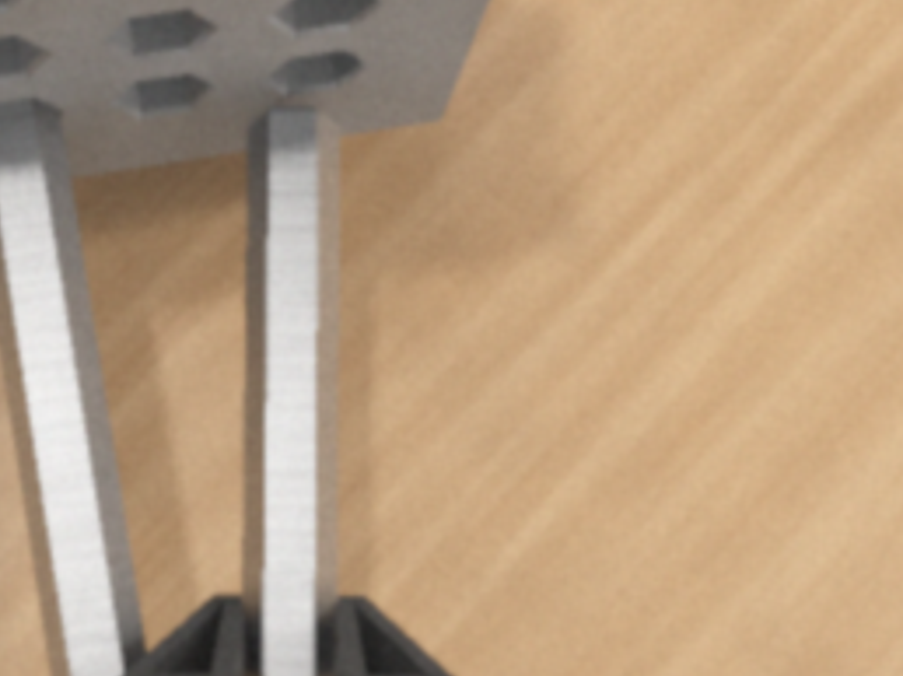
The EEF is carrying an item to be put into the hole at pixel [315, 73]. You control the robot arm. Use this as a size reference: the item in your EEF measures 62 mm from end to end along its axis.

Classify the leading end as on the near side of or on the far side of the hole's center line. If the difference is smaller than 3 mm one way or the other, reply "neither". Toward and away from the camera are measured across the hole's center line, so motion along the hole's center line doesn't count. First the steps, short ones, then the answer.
Leading end at (293, 120), hole at (315, 73)
Gap along the axis ≈ 2.4 mm
Pushed straight in, it lands at (289, 95)
Its miss has a component of 16.3 px to the far side
Scale that way ≈ 4.25 px/mm
Offset = 16.3 / 4.25 = 3.8 mm
So: Far side

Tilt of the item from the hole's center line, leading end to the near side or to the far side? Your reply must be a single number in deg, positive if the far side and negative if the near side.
2
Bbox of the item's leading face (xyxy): [256, 107, 331, 134]
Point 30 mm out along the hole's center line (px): (374, 402)
